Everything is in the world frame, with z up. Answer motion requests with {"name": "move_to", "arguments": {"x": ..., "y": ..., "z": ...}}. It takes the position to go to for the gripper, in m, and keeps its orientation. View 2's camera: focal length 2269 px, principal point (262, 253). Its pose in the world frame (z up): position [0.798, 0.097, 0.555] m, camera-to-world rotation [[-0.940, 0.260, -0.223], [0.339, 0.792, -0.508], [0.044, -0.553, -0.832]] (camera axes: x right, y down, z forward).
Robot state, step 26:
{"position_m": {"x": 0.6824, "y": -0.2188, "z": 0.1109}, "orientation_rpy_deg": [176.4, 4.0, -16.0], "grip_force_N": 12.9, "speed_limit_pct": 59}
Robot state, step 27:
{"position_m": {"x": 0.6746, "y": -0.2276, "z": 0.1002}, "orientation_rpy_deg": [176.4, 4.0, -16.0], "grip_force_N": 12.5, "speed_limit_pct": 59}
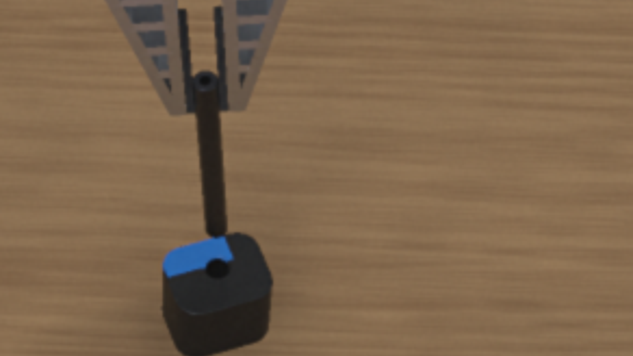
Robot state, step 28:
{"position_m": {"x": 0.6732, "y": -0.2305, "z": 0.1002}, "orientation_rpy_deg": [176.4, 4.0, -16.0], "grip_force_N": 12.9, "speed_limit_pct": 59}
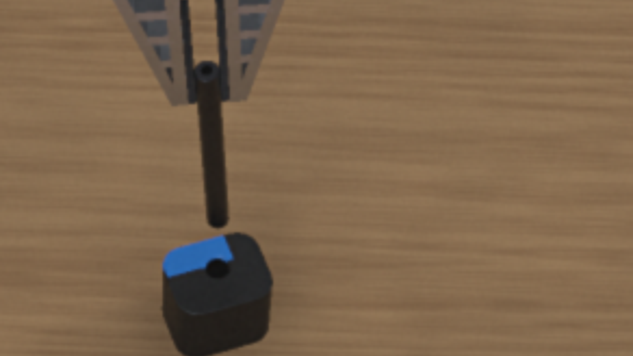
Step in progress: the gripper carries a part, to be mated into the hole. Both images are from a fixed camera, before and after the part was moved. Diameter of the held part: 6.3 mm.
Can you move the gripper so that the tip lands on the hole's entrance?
{"name": "move_to", "arguments": {"x": 0.6741, "y": -0.2270, "z": 0.0817}}
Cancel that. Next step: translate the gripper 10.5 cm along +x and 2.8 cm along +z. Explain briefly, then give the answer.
Now at {"x": 0.6732, "y": -0.2305, "z": 0.1002}
Move by {"x": 0.1050, "y": 0.0000, "z": 0.0280}
x: 0.6732 + 0.1050 = 0.7782
y: -0.2305 + 0.0000 = -0.2305
z: 0.1002 + 0.0280 = 0.1282
Final answer: {"name": "move_to", "arguments": {"x": 0.7782, "y": -0.2305, "z": 0.1282}}
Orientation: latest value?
[176.4, 4.0, -16.0]
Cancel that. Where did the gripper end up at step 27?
{"x": 0.6746, "y": -0.2276, "z": 0.1002}
